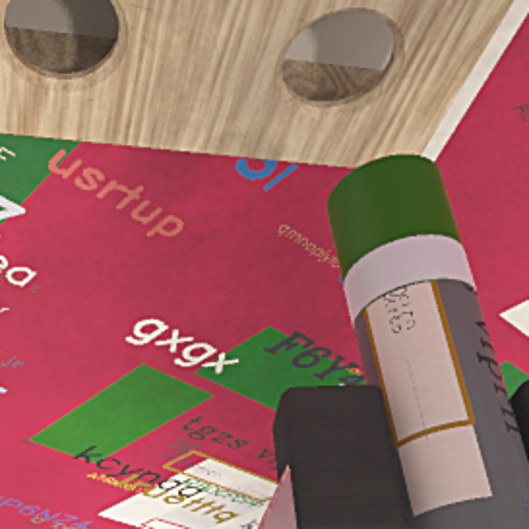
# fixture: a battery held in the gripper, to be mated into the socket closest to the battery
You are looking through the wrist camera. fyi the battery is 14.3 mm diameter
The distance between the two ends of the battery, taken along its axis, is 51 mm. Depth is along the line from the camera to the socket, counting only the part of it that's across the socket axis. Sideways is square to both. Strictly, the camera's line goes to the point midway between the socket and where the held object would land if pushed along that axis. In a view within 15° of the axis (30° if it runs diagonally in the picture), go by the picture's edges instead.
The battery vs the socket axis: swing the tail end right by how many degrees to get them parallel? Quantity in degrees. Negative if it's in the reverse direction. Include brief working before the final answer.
Tip at (382, 192)
30 mm back along its center line: (437, 401)
If it were straight, that would be at (424, 394)
The difference has a component of 11.3 px right
At about 9.51 px/mm, that's 11.3 / 9.51 = 1.2 mm
Its tail end leans asin(1.2 / 30) = 2° that way, so its tip points left
=> -2

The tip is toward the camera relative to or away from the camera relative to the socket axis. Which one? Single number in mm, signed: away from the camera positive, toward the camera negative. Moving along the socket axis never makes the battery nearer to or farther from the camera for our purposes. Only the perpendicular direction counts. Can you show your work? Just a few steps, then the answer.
Tip at (382, 192), socket at (338, 67)
Gap along the axis ≈ 30.8 mm
Pushed straight in, it lands at (348, 32)
Its miss has a component of 30.5 px toward the camera
Scale that way ≈ 5.65 px/mm
Offset = 30.5 / 5.65 = 5.4 mm
=> -5.4

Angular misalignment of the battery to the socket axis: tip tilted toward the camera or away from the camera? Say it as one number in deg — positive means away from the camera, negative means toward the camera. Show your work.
Tip at (382, 192)
30 mm back along its center line: (437, 401)
If it were straight, that would be at (424, 394)
The difference has a component of 10.2 px away from the camera
At about 4.16 px/mm, that's 10.2 / 4.16 = 2.5 mm
Its tail end leans asin(2.5 / 30) = 5° that way, so its tip points toward the camera
=> -5
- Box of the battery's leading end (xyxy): [325, 151, 440, 229]
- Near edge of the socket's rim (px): (328, 20)
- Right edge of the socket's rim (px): (395, 47)
